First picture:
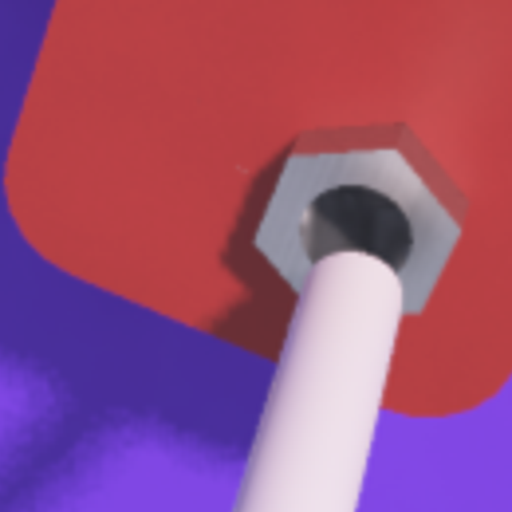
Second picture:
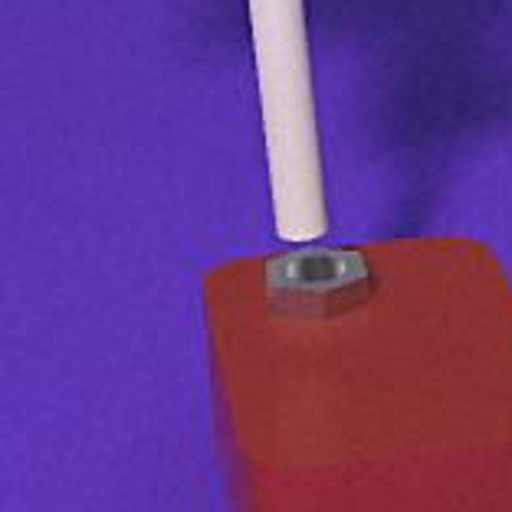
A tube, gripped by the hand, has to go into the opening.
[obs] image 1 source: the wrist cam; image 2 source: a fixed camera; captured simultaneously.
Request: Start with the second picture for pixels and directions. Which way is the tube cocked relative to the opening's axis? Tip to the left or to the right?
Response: Right
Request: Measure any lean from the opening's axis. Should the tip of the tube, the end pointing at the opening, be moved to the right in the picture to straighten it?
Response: No
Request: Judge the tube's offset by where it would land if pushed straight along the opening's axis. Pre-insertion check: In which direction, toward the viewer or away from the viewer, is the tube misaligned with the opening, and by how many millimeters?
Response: Away from the viewer, 1.6 mm
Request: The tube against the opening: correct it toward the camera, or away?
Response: toward the camera
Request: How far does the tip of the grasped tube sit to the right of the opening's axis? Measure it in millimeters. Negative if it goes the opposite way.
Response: -2.1
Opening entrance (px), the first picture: x=355, y=236
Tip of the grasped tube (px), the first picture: x=352, y=296
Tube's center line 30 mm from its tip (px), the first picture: x=303, y=476
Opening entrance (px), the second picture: x=316, y=268
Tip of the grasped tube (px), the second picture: x=302, y=229
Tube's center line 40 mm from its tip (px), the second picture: x=279, y=31
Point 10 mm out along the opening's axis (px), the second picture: x=312, y=220
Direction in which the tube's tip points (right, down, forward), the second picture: [0.09, 0.91, 0.40]
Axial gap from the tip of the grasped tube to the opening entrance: 7.6 mm
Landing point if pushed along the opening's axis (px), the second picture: x=304, y=265
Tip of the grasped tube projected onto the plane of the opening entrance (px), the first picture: x=366, y=258
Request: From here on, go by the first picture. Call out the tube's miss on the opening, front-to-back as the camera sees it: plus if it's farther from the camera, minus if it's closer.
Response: +1.9 mm
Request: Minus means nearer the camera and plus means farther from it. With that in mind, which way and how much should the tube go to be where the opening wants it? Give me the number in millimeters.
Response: -1.9 mm
